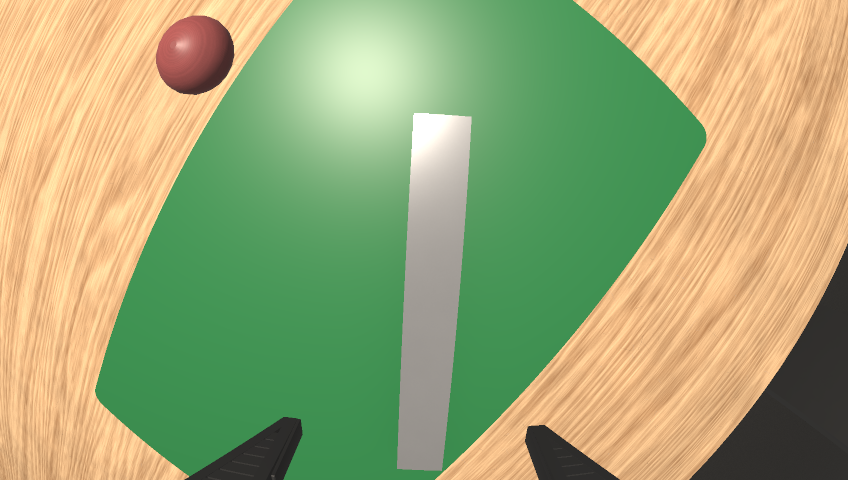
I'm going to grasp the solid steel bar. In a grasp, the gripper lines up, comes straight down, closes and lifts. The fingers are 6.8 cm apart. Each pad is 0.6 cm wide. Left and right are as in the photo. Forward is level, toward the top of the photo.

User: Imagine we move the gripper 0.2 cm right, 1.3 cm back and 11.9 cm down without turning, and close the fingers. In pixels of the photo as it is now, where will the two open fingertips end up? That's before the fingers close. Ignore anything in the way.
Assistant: (362, 325) and (479, 328)

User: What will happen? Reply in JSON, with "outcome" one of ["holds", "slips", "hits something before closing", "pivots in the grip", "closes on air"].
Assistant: {"outcome": "holds"}

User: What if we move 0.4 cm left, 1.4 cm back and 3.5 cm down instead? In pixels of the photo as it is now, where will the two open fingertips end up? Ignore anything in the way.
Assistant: (319, 402) and (491, 409)

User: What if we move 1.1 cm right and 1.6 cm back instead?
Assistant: (343, 467) and (553, 467)
